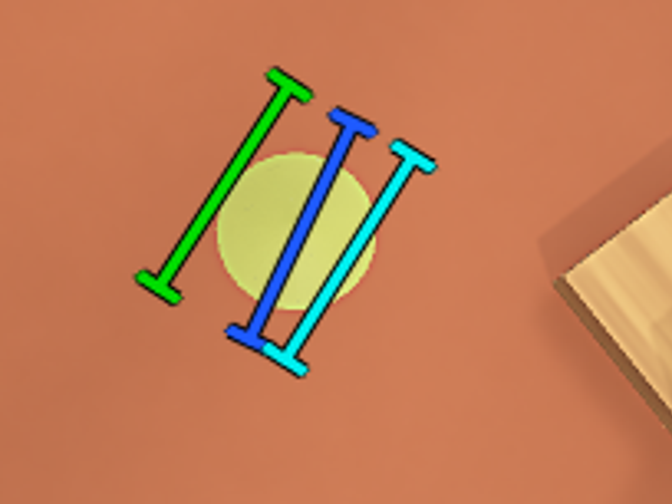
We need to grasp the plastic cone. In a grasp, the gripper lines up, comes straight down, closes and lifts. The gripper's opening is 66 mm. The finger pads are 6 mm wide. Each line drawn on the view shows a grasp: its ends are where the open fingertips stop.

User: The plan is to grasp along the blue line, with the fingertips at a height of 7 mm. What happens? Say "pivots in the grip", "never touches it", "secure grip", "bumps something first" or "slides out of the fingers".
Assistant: slides out of the fingers
